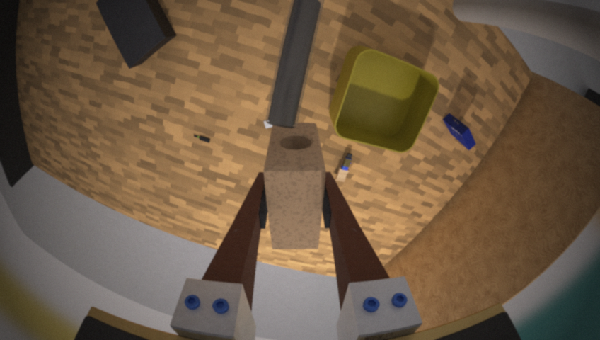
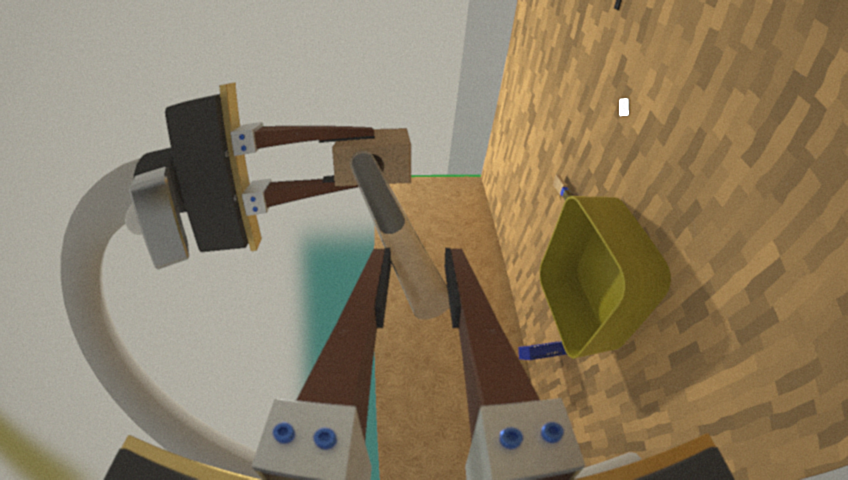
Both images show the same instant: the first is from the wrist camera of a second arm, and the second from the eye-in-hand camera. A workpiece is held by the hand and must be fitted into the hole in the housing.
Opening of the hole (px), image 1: (295, 140)
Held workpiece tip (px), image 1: (280, 124)
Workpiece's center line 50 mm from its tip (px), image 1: (301, 26)
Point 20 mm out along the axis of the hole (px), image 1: (295, 105)
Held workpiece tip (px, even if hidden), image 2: (361, 161)
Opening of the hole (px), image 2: (371, 166)
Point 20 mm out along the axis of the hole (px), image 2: (370, 176)
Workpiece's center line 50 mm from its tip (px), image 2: (383, 206)
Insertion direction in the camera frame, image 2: [-0.09, -0.49, 0.87]
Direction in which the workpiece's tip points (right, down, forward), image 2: [-0.37, -0.63, 0.69]
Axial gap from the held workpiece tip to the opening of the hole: 11.6 mm
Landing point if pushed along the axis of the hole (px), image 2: (363, 156)
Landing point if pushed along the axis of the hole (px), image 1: (281, 145)

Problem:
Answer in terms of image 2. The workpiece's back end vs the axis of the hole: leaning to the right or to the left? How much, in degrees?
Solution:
Right, 19°

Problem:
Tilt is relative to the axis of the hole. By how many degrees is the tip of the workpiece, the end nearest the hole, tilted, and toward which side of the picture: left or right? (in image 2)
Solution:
19° to the left

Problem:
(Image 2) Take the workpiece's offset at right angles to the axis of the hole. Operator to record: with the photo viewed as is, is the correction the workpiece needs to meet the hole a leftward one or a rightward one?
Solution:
Rightward

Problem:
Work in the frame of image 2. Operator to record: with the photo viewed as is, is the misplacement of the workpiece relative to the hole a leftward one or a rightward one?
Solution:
Leftward

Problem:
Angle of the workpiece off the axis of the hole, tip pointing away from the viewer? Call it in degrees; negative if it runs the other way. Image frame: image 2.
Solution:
-8

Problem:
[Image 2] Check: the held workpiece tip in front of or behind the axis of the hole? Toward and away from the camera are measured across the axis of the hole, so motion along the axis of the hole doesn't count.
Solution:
In front

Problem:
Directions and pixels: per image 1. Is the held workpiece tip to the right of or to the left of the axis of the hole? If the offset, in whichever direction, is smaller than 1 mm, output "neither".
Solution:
Left
